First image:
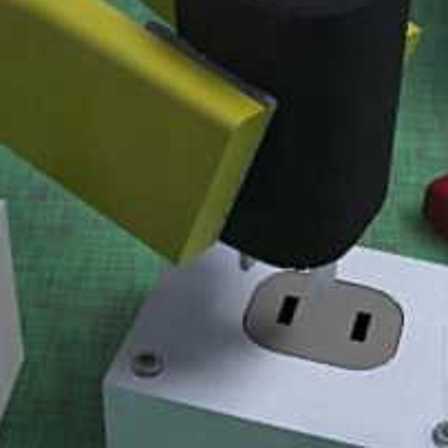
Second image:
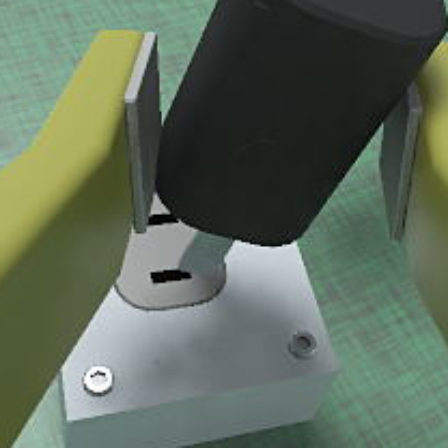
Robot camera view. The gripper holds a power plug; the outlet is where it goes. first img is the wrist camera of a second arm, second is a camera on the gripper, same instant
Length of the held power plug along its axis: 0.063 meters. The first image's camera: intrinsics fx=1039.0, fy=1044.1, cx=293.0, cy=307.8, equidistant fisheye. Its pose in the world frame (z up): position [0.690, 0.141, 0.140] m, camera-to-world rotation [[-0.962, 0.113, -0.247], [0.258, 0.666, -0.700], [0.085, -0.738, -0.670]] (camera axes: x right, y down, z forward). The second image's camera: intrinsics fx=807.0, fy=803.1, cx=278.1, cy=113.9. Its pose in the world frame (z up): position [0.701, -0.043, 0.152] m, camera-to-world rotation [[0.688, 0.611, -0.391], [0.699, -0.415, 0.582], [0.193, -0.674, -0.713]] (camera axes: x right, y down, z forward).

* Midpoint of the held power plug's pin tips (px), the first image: (287, 275)
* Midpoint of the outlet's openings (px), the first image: (324, 318)
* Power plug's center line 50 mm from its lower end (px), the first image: (293, 23)
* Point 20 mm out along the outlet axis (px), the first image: (337, 224)
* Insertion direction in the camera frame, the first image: [-0.09, 0.74, 0.67]
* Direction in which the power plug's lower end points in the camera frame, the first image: [-0.02, 0.60, 0.80]
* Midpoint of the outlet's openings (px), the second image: (164, 246)
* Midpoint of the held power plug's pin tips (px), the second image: (197, 241)
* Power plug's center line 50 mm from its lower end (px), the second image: (313, 36)
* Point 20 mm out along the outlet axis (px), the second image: (175, 182)
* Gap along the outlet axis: 11 mm
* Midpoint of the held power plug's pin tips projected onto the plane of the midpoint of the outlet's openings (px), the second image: (190, 273)
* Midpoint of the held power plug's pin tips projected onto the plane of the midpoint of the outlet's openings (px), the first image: (282, 323)

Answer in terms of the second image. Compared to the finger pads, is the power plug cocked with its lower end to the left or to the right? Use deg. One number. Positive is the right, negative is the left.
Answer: -21

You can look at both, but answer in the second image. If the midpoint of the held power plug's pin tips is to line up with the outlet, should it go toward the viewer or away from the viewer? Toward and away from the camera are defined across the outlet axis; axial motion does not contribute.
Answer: Away

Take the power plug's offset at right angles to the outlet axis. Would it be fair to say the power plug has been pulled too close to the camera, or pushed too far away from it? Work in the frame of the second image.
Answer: pulled

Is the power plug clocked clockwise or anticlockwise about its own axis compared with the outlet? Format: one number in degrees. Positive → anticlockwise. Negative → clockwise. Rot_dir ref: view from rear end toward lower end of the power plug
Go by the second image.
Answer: -17

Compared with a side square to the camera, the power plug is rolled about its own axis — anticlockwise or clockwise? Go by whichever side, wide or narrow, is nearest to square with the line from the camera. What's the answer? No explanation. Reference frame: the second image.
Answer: Anticlockwise

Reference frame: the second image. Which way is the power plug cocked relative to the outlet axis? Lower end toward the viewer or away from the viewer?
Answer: Toward

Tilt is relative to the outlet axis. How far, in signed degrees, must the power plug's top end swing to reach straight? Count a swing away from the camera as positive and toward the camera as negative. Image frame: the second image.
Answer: -3°

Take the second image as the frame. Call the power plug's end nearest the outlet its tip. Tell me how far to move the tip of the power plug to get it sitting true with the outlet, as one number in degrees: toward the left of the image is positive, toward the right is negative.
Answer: -11°

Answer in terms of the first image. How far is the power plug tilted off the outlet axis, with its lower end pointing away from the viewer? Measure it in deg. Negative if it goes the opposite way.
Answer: 11
